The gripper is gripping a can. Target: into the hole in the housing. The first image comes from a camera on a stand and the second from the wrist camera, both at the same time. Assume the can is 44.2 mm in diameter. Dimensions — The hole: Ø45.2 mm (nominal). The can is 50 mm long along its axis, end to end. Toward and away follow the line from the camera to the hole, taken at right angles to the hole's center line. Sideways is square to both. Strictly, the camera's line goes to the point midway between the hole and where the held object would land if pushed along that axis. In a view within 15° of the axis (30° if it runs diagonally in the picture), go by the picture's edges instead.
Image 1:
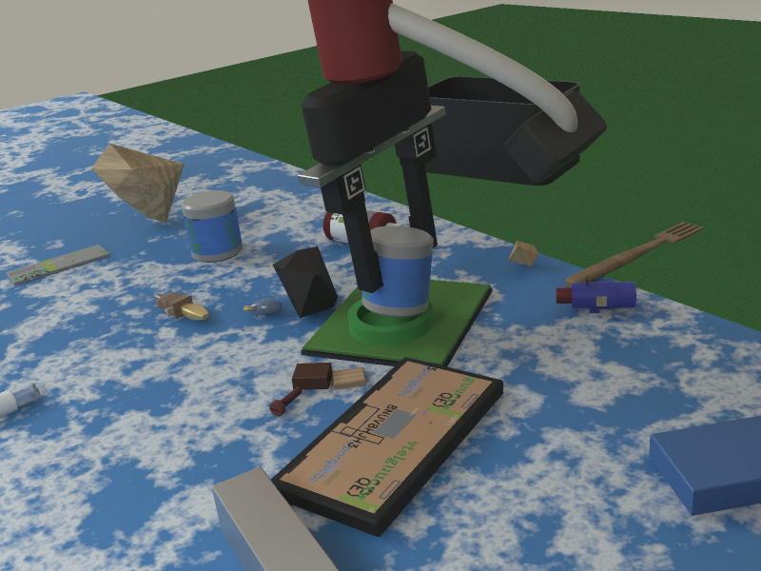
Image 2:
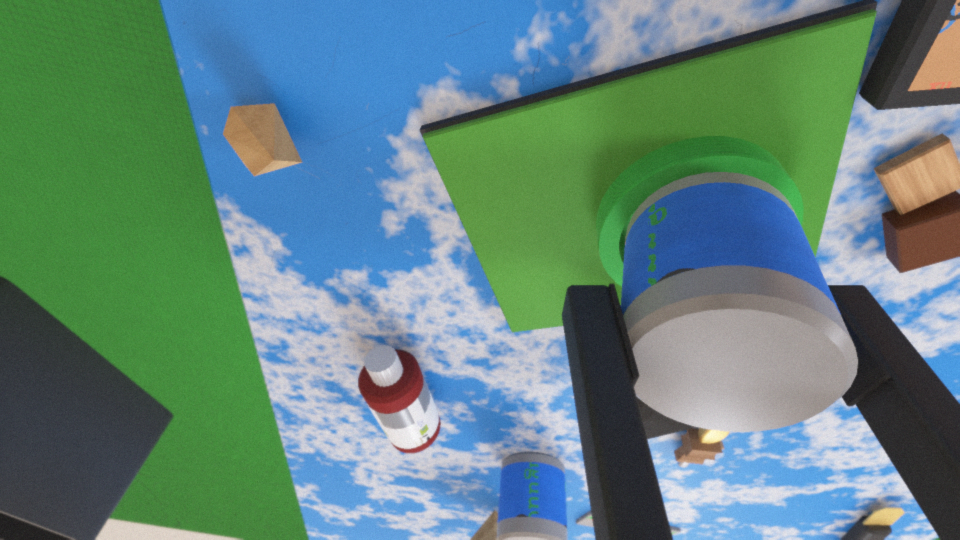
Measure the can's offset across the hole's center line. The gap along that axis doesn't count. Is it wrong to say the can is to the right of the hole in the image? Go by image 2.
No
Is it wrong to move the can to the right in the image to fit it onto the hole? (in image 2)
Yes
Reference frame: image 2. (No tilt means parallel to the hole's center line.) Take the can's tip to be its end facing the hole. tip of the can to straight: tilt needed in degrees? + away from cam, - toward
-8°
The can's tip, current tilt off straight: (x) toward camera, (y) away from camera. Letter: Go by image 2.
y
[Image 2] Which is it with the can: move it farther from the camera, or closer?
Move it farther from the camera, 3.9 mm.
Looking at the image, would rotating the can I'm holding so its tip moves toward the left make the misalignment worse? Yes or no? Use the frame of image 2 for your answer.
No
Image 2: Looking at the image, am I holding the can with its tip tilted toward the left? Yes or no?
No
